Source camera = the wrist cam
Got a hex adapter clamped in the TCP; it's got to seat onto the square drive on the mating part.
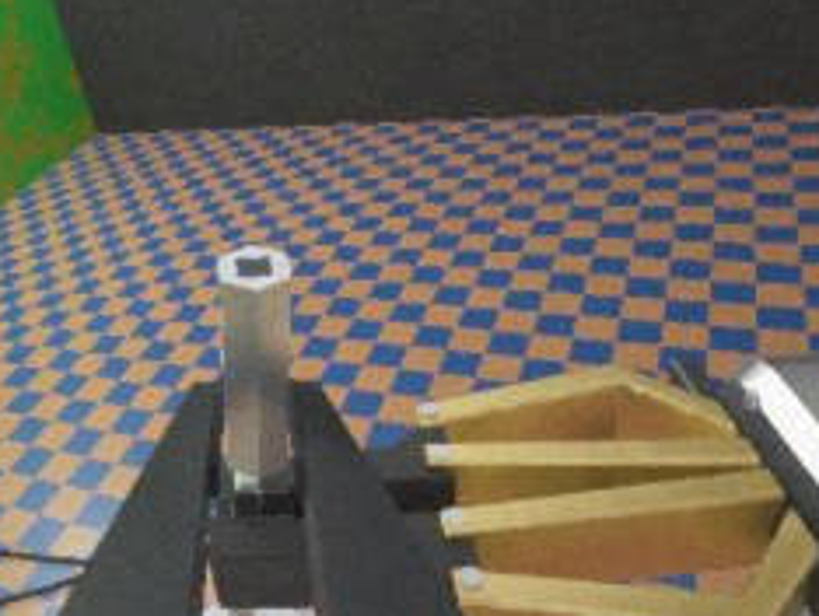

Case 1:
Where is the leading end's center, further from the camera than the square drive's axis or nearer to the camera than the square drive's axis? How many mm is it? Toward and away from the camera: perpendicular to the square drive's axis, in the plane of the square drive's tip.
Nearer, 1.3 mm
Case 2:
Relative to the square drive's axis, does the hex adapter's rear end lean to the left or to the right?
Left
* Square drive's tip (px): (249,477)
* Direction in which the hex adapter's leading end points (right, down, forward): [0.02, 0.81, 0.58]
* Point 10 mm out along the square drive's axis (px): (250,444)
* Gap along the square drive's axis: 8.1 mm
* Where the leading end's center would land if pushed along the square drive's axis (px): (255,481)
